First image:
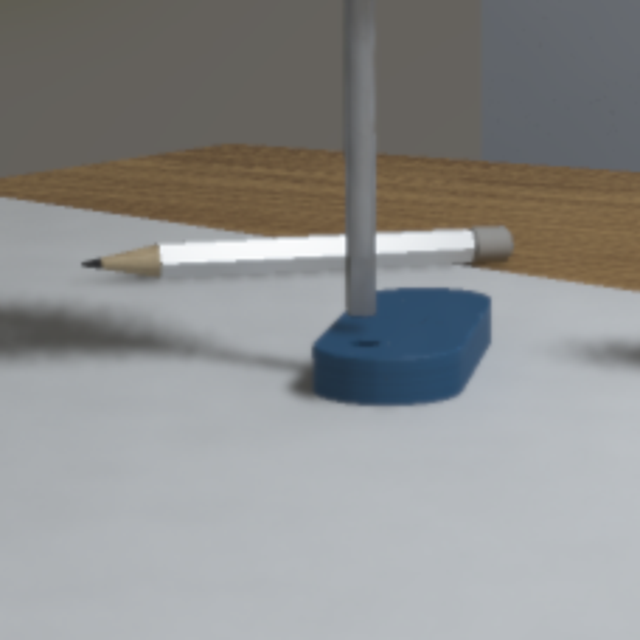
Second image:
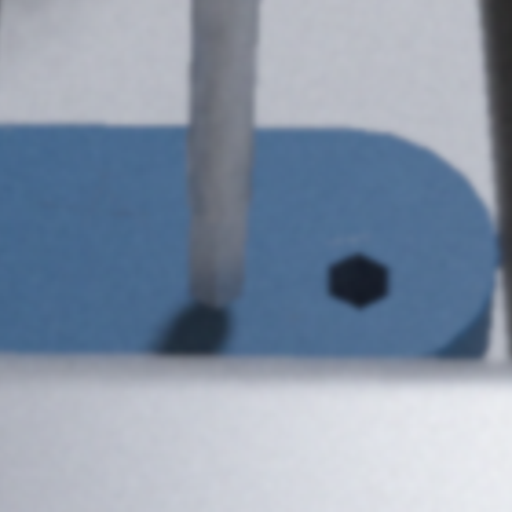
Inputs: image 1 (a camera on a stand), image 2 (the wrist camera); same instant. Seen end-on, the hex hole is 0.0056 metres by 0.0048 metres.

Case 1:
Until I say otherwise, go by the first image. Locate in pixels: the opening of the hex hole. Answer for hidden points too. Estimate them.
[364, 343]
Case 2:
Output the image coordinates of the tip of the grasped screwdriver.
[361, 315]
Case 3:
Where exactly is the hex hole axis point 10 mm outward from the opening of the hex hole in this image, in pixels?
[364, 281]
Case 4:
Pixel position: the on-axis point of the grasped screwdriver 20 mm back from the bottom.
[360, 194]
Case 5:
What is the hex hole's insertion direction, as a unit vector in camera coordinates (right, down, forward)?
[-0.02, 0.97, 0.23]
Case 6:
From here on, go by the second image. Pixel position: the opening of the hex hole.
[358, 280]
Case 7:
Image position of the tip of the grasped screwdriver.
[215, 284]
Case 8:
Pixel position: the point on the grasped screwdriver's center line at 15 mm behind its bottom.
[220, 151]
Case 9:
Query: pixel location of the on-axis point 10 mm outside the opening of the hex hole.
[362, 195]
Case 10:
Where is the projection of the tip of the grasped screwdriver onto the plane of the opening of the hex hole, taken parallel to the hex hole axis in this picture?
[215, 305]
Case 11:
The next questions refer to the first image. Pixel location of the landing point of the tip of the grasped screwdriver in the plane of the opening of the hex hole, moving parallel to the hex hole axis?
[361, 330]
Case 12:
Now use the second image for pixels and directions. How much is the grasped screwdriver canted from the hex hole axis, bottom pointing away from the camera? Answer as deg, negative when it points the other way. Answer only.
-0.5
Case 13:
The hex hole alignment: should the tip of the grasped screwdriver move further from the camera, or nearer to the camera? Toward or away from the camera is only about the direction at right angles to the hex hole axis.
Further
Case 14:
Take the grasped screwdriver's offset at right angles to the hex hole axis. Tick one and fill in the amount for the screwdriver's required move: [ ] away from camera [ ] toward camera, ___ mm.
Away from camera, 2.8 mm
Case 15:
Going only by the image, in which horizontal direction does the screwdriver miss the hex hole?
Leftward
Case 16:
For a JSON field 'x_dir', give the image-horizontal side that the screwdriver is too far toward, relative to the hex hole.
left
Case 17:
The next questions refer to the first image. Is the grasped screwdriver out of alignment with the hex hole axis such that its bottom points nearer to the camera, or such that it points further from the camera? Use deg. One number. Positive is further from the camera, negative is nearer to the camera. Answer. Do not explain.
1.3
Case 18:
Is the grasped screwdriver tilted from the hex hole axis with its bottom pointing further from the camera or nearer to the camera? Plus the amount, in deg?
1.3° further
